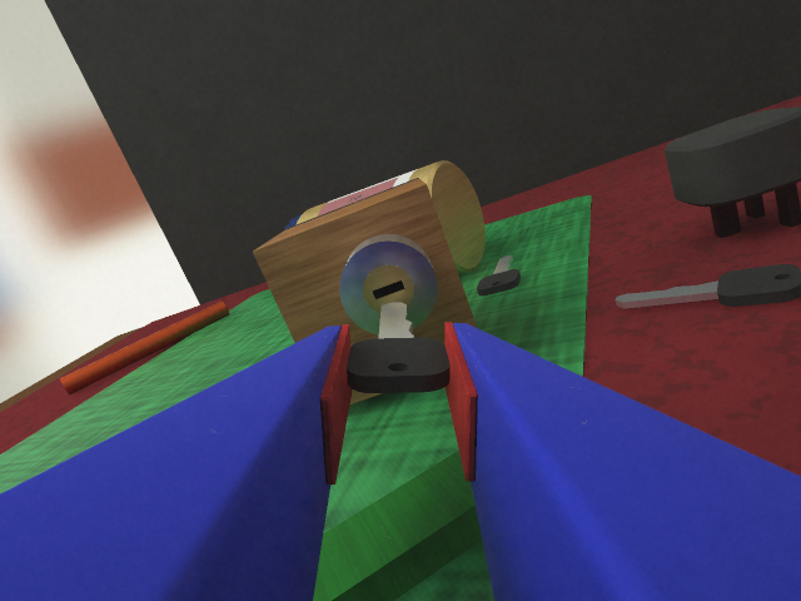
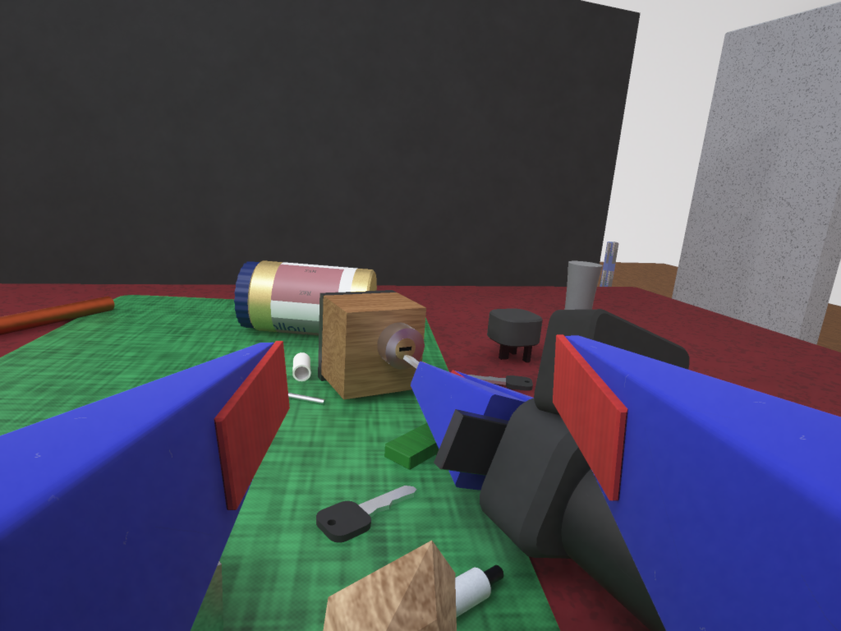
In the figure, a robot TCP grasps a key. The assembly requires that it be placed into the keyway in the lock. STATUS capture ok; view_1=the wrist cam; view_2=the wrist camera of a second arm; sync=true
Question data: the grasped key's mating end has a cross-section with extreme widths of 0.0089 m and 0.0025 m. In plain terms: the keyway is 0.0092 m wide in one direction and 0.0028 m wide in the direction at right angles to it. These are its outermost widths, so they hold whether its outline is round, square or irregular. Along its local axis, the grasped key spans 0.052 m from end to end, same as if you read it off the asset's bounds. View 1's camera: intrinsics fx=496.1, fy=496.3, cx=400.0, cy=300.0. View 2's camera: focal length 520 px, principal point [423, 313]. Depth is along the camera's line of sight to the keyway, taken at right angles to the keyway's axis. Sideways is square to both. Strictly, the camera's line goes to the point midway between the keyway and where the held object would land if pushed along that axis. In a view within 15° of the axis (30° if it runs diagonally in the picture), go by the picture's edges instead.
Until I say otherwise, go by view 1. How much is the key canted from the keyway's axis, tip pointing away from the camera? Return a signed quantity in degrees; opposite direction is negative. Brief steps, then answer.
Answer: If it were straight, the key would be seen about 17° from end-on
It's seen about 17° from end-on
Its tail end leans 17 - 17 = 0°
Answer: 0
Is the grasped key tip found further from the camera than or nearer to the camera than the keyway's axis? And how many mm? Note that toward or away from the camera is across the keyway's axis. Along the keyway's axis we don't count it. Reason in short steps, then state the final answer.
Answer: View 1: tip at [397, 306], keyway at [388, 289]
View 2: tip at [407, 357], keyway at [405, 349]
Let g be the gap along the axis, d the offset away from view 1's camera, and s the offset to the right in view 1
s ≈ 2.5 mm
In view 1 it looks 4.7 mm out along the axis: 0.25 g + 0.97 d - 0.03 s = 4.7
In view 2 it looks 4.2 mm out along the axis: 0.55 g + 0.21 d + 0.81 s = 4.2
Solving: g = 2.3 mm, d = 4.3 mm
Answer: Further, 4.3 mm
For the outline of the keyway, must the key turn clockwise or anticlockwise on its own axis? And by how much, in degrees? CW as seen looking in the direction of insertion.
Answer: Anticlockwise, 20 degrees
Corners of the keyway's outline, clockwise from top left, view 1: [372, 291], [401, 280], [404, 288], [375, 299]
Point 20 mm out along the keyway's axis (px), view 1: [387, 309]
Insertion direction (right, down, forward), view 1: [-0.01, -0.27, 0.96]
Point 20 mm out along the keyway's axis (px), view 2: [419, 359]
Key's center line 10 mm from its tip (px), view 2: [414, 362]
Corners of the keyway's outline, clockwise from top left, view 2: [399, 347], [411, 346], [411, 350], [399, 351]
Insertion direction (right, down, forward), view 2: [-0.48, -0.26, 0.84]
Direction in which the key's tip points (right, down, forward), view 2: [-0.48, -0.26, 0.84]
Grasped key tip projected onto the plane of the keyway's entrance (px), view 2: [405, 356]
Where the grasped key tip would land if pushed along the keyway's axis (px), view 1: [396, 304]
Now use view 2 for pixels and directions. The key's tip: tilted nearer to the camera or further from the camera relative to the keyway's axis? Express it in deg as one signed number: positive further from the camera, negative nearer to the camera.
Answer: 0
